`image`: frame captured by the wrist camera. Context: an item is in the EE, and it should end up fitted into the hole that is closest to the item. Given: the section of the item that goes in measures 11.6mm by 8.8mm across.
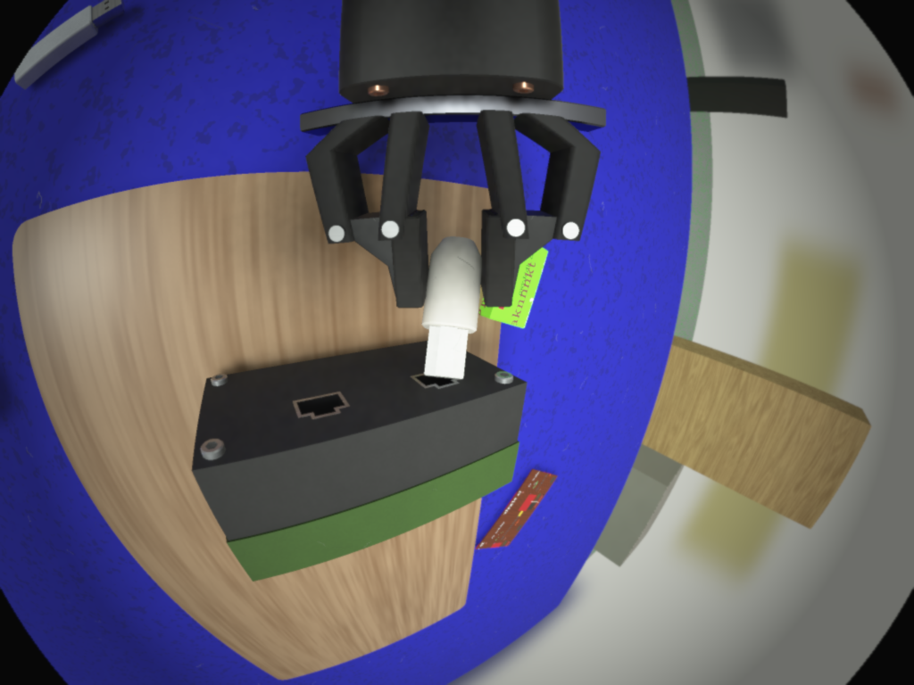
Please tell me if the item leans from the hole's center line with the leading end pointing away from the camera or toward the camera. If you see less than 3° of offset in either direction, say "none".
Toward

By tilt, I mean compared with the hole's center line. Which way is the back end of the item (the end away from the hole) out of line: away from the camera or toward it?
Away from the camera

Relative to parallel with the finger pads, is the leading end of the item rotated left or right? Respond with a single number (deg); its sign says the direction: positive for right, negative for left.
-6

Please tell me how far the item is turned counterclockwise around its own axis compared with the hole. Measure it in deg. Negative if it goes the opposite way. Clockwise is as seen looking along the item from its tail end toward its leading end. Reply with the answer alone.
-36

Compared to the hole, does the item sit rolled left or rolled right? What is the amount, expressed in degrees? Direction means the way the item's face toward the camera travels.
36° left

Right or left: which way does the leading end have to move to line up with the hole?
Left

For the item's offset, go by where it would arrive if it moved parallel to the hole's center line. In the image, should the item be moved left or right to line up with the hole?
Left

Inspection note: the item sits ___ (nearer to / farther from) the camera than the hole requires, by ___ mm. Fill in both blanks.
Nearer to, 3.3 mm

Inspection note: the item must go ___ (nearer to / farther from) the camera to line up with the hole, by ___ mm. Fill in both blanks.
Farther from, 3.3 mm
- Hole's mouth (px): [436, 377]
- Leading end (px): [443, 377]
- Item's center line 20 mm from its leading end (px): [450, 313]
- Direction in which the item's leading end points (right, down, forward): [-0.10, 0.98, -0.15]
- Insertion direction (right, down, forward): [-0.05, 0.95, 0.32]
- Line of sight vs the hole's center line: 65°
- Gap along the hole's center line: 1.8 mm
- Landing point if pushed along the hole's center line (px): [443, 382]
